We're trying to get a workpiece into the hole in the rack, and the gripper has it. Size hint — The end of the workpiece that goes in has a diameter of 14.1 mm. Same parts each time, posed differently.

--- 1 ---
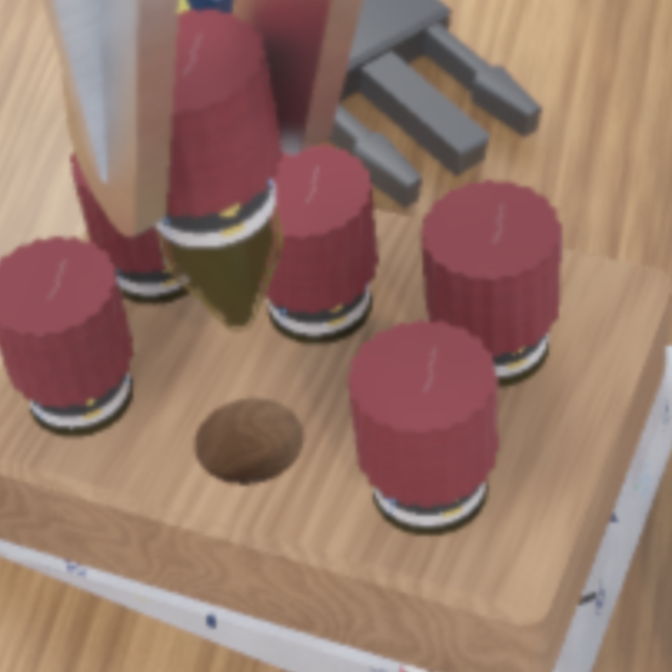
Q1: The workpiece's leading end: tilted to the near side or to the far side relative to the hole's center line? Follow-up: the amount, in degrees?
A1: 2.3 degrees to the near side

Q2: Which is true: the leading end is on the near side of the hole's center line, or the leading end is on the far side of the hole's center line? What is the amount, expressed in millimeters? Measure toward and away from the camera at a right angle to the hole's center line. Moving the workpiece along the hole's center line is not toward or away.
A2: 3 mm to the near side

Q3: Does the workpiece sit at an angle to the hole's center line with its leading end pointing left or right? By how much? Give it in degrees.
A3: 1.4 degrees right
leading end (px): (239,322)
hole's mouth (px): (248,440)
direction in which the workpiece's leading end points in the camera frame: [0.18, 0.67, 0.72]

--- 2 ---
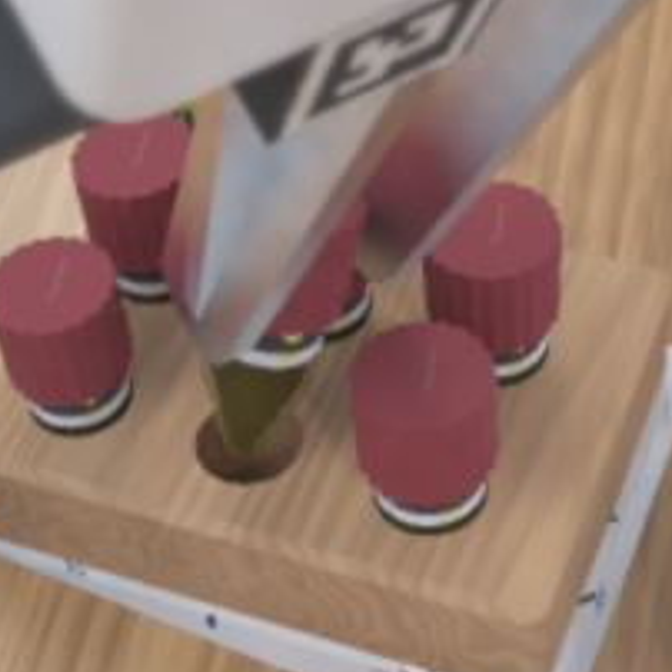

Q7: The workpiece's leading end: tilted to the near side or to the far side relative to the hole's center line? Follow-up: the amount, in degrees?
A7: 8.2 degrees to the near side

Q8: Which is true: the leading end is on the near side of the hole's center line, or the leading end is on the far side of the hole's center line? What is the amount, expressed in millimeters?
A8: 3 mm to the near side

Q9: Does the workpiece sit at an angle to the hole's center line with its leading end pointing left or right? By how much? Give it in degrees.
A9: 17.4 degrees left
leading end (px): (239,448)
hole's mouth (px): (248,440)
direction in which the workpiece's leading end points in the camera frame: [-0.13, 0.76, 0.63]

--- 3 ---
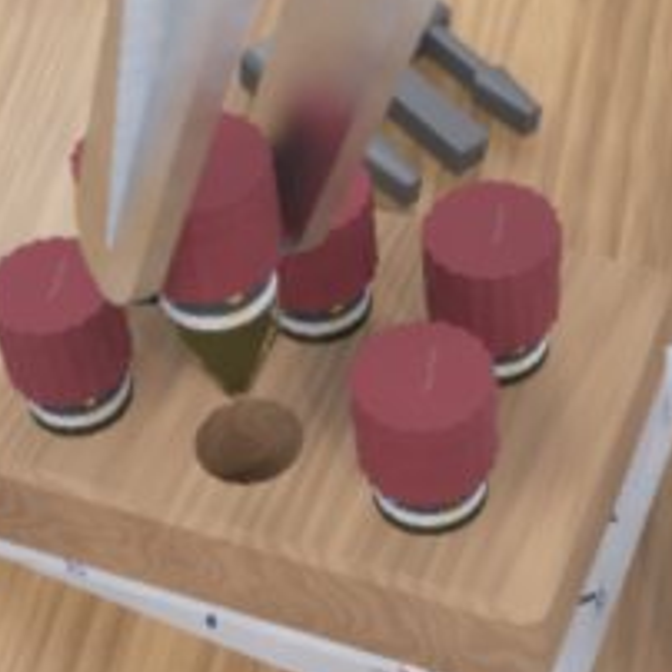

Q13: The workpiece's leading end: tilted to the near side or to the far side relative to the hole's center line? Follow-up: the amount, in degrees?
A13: 0.2 degrees to the near side

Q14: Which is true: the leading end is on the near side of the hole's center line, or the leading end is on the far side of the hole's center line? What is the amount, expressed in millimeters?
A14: 0 mm

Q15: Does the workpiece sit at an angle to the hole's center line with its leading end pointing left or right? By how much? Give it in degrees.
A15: 0.0 degrees
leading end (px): (237,389)
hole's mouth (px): (248,440)
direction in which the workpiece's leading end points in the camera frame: [0.15, 0.64, 0.75]

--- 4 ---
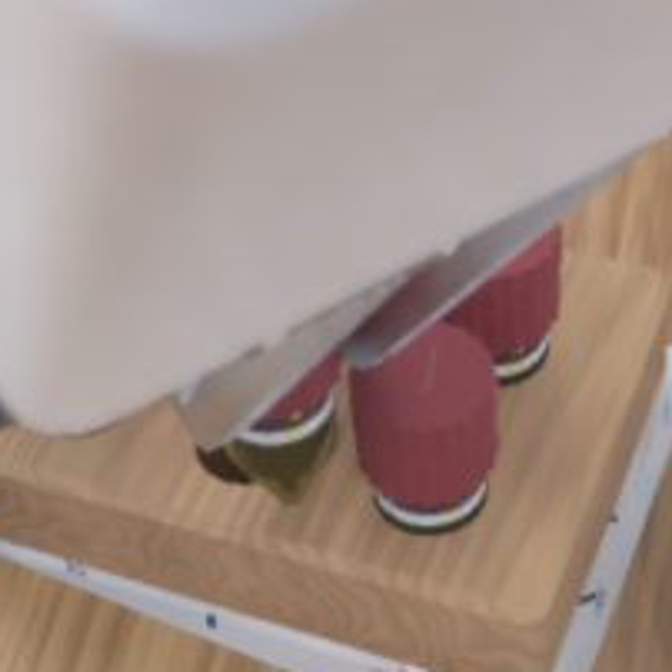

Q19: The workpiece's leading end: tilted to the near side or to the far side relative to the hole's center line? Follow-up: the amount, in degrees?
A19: 0.0 degrees

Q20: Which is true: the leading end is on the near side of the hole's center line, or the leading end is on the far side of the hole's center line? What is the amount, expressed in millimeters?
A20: 12 mm to the near side

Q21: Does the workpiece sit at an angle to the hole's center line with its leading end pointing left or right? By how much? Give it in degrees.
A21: 0.0 degrees
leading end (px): (291,495)
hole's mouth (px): (248,440)
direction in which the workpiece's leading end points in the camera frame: [0.15, 0.64, 0.75]
